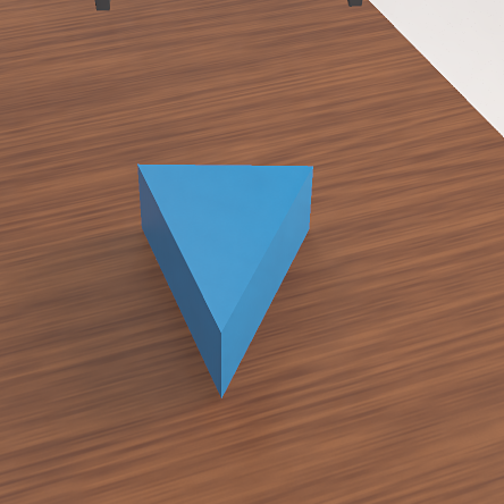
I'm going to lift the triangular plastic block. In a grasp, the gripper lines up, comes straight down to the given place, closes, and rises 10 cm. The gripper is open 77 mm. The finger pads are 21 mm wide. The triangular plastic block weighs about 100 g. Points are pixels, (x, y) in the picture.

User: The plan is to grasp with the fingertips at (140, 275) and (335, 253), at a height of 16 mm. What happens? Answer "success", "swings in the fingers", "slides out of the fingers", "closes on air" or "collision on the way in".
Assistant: success
